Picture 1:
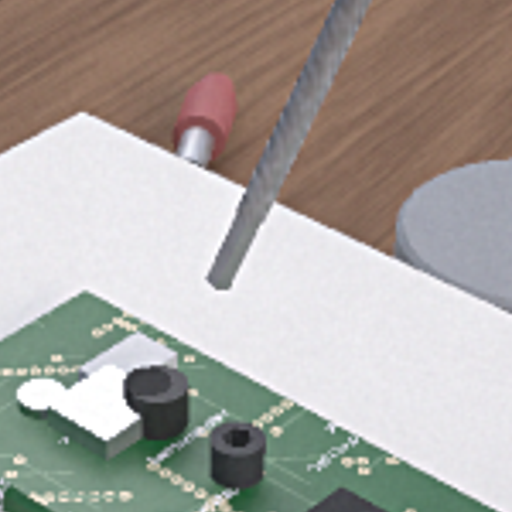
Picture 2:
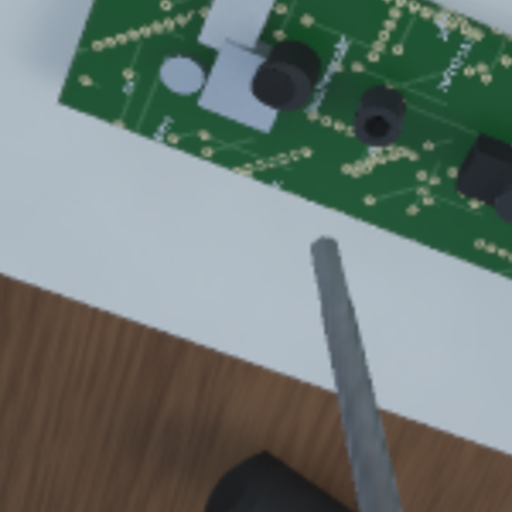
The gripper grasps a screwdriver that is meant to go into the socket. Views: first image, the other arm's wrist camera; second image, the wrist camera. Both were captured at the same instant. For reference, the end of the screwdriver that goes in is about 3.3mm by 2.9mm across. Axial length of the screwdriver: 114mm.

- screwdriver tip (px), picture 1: [218, 282]
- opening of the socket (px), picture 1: [237, 438]
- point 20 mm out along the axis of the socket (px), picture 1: [240, 296]
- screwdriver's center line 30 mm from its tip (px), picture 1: [320, 69]
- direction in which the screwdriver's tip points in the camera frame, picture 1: [-0.32, 0.74, 0.59]
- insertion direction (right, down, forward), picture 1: [0.01, 0.84, 0.54]
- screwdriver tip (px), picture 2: [323, 246]
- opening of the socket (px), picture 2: [376, 127]
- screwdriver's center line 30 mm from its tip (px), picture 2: [372, 471]
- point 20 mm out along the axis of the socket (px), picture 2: [347, 230]
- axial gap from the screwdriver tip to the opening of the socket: 21.8 mm
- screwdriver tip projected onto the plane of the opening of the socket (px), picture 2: [359, 131]
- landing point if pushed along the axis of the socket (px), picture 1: [216, 437]
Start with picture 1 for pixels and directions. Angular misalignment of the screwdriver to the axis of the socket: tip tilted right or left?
left
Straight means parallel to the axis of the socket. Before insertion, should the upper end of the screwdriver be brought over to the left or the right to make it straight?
left
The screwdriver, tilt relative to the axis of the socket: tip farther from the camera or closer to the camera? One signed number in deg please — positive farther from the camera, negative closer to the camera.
4.1
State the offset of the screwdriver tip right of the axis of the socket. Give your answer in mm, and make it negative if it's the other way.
-2.5
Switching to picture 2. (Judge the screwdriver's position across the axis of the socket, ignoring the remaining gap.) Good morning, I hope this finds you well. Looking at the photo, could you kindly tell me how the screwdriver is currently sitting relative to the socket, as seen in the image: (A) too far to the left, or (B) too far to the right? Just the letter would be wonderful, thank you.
A
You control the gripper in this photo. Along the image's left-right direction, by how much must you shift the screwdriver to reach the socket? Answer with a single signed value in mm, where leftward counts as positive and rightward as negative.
-2.1 mm
